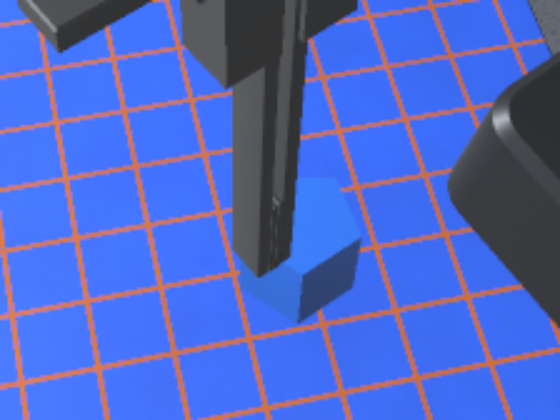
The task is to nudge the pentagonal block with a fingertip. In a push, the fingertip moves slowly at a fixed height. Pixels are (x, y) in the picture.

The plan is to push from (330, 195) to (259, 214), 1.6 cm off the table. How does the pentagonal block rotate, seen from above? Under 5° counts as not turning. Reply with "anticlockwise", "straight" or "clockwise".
anticlockwise
